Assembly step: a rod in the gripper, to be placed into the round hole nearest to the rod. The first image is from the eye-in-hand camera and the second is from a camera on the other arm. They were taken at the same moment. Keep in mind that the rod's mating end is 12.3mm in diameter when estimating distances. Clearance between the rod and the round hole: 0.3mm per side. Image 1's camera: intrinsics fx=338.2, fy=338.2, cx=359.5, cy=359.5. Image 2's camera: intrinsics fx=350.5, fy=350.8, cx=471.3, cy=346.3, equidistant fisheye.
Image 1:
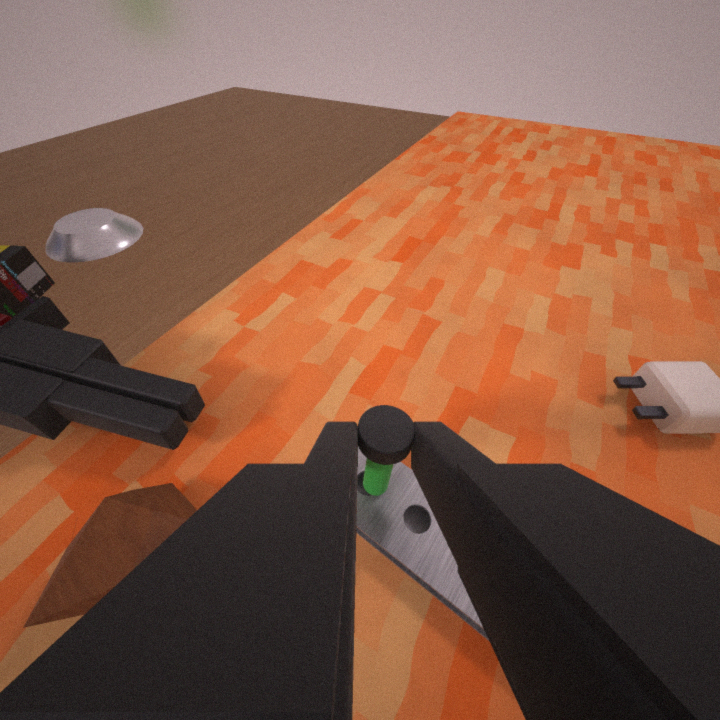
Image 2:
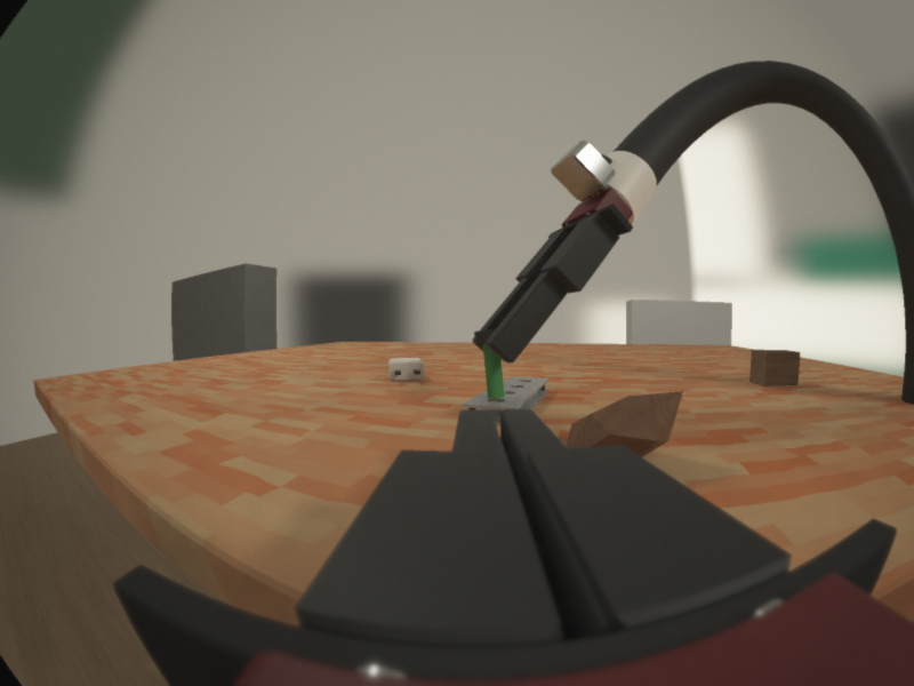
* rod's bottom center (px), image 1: (375, 483)
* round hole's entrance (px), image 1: (367, 482)
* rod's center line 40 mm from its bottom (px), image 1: (384, 438)
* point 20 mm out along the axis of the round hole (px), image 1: (368, 465)
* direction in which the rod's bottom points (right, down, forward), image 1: [-0.06, 0.71, 0.70]
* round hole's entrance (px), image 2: (496, 400)
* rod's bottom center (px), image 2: (495, 396)
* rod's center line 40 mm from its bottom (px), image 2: (491, 341)
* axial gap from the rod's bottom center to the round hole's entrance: 1.7 mm
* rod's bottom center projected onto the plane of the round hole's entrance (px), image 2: (495, 399)
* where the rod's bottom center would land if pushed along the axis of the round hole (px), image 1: (375, 484)
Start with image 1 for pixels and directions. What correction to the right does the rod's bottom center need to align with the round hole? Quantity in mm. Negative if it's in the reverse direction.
-3.8
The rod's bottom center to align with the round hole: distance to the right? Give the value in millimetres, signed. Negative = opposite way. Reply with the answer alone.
-3.8
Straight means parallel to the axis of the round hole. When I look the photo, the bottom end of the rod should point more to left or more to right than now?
right
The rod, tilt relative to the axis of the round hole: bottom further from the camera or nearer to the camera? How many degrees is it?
nearer, 4 deg
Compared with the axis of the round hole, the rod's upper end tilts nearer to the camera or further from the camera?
further
